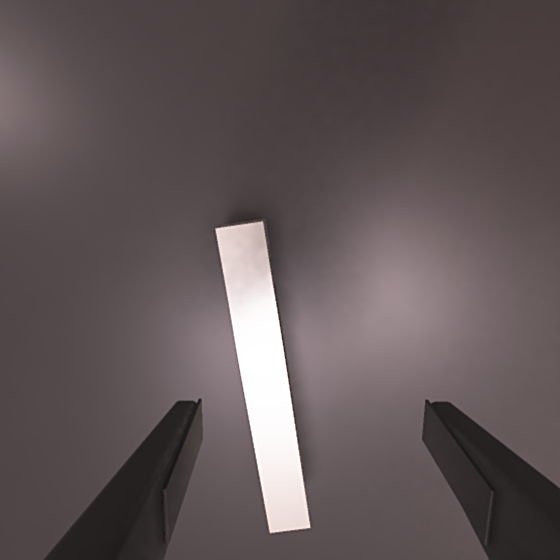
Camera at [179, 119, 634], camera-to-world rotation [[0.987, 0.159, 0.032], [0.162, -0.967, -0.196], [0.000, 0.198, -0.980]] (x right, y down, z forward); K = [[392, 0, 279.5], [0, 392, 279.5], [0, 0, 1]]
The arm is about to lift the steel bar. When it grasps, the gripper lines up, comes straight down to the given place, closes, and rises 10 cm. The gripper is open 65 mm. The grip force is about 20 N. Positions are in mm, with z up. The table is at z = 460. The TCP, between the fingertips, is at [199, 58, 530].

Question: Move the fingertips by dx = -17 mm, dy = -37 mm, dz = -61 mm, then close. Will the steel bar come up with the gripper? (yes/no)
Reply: yes
